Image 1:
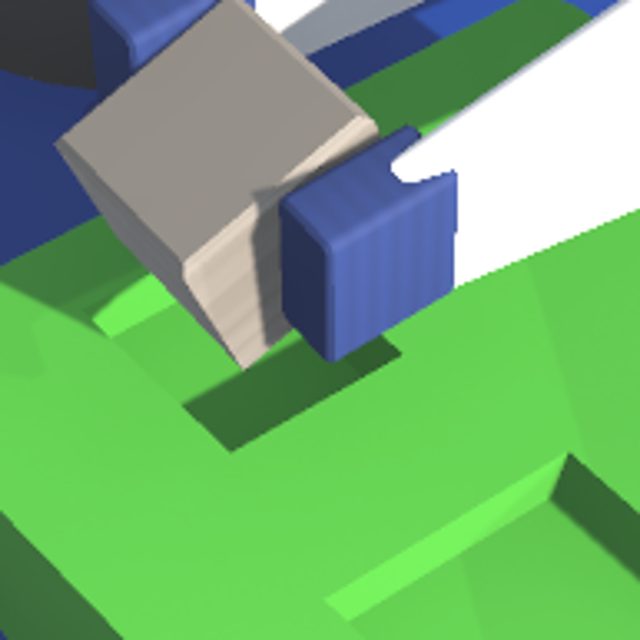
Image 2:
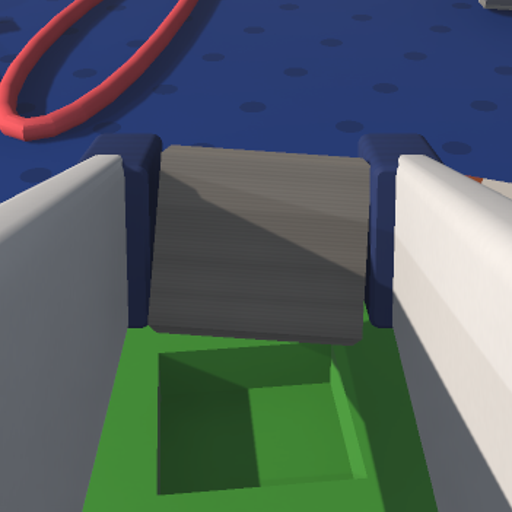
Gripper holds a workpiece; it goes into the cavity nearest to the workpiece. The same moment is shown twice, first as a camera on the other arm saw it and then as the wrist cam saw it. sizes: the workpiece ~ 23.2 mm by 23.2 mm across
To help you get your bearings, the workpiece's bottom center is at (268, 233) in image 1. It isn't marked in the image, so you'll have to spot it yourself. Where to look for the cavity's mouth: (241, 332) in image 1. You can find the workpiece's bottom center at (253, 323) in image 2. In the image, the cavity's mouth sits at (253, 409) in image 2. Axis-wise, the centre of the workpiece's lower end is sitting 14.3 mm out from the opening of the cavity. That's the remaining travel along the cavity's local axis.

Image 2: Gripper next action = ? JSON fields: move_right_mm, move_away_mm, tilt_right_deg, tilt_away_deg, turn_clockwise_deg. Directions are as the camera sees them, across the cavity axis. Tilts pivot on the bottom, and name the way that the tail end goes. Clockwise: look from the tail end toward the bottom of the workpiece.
{"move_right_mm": -0.1, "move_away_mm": 0.9, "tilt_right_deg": -5, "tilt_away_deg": -29, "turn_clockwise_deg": -6}

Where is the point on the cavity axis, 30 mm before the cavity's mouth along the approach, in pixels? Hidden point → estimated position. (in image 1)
(286, 123)

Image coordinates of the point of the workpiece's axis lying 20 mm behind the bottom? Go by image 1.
(207, 129)

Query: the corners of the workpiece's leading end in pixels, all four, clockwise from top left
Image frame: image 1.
(131, 240), (288, 108), (412, 225), (248, 363)

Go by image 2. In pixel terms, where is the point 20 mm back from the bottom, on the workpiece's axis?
(264, 157)

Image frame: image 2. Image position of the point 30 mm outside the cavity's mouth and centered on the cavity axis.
(251, 206)

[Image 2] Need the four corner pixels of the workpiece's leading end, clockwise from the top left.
(172, 304), (332, 315), (351, 346), (156, 332)

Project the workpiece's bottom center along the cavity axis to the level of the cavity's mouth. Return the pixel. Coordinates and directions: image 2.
(254, 415)

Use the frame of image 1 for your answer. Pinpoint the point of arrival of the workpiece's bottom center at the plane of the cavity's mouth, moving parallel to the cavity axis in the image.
(248, 328)

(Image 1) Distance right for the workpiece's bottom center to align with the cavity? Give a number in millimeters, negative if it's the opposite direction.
-0.6

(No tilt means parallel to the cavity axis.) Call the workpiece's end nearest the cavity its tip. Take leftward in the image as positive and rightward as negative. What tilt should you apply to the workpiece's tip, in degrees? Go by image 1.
23°

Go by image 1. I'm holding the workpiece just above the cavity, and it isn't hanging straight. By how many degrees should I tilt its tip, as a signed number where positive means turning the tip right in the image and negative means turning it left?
-23°
